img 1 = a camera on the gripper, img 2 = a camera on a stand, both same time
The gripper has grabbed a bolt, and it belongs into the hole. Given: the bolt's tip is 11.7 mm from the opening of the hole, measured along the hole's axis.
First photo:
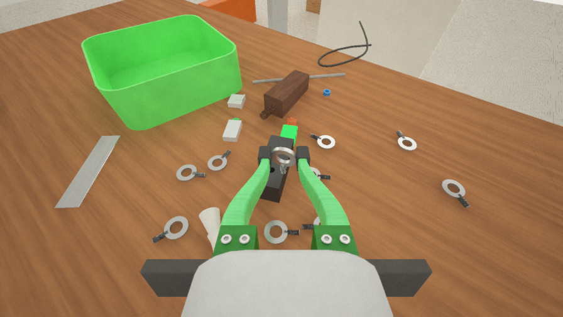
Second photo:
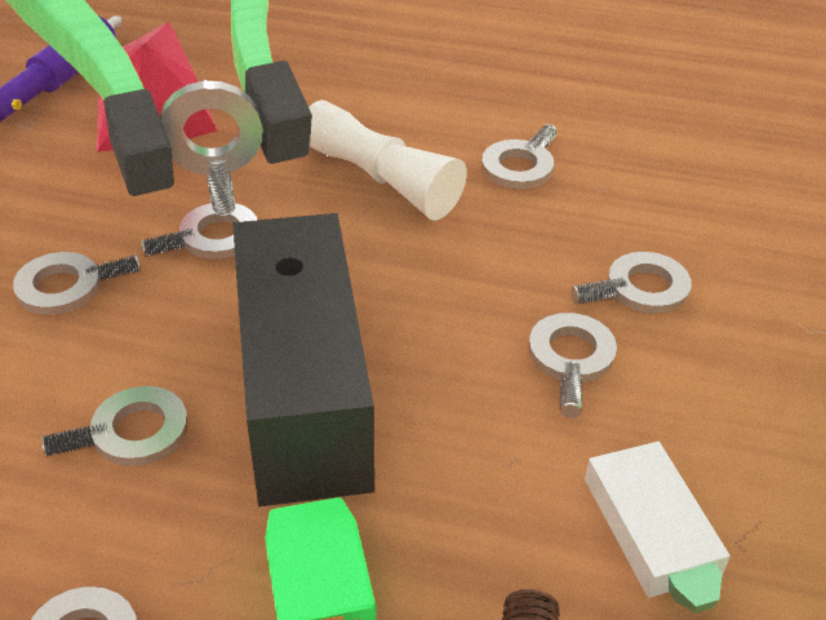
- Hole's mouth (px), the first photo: (271, 169)
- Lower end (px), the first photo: (283, 171)
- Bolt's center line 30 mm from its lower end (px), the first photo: (284, 149)
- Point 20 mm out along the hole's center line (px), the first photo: (270, 156)
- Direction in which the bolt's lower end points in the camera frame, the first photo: [-0.02, 0.59, 0.80]
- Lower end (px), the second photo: (224, 209)
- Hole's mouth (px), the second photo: (289, 266)
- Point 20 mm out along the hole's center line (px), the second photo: (283, 192)
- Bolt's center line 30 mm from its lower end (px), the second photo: (204, 84)
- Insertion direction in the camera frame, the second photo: [-0.02, 0.73, 0.69]
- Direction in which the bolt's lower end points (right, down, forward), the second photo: [0.01, 0.74, 0.67]
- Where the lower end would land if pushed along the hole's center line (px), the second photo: (229, 251)
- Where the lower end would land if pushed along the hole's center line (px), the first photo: (283, 179)

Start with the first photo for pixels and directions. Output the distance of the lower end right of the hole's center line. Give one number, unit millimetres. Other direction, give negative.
10.0

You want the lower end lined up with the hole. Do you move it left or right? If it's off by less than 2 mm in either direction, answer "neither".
Left

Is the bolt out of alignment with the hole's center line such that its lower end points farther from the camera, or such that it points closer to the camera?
Farther

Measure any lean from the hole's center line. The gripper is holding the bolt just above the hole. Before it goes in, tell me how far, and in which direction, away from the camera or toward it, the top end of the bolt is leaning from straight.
2 degrees, toward the camera

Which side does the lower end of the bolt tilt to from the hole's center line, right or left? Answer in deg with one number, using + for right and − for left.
-1

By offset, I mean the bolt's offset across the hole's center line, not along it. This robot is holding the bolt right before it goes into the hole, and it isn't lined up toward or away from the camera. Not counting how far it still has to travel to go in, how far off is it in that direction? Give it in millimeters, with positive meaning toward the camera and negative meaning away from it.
+10.4 mm

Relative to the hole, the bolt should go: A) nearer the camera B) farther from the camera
B
